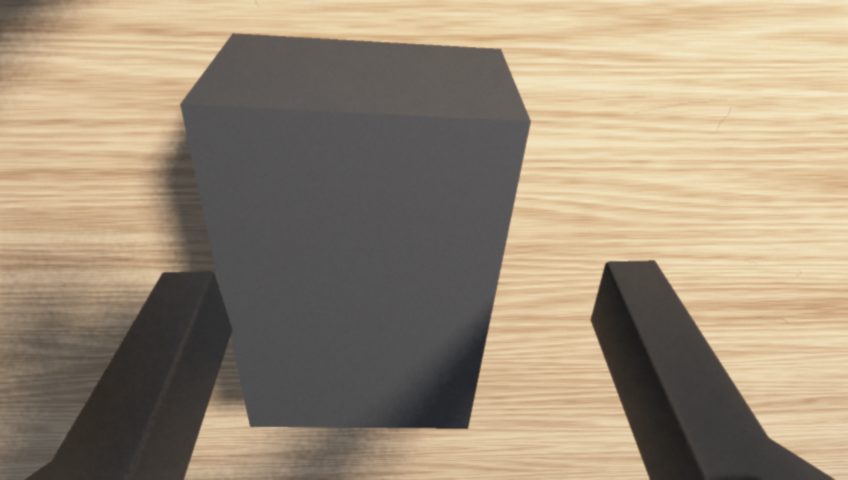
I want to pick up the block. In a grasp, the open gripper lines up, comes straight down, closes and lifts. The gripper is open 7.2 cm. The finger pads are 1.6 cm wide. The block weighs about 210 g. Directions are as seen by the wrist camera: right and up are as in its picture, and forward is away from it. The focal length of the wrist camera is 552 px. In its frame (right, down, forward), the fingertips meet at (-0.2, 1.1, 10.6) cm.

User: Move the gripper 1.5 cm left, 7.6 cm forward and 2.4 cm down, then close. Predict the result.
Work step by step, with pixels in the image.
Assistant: Open fingertips: (262, 350) and (480, 344)
Their height above the table: 0.9 cm
Way in: clear.
The fingers overlap it by 3.0 cm from their tips.
Width at the pads: 6.2 cm
Once gripped, the pads press on it head-on.
Weight: about 210 g
Center of mass: (364, 254), 4.7 cm horizontally from the middle of where it's gripped
The pads can hold that.
Answer: It's held firmly, and lifts cleanly.
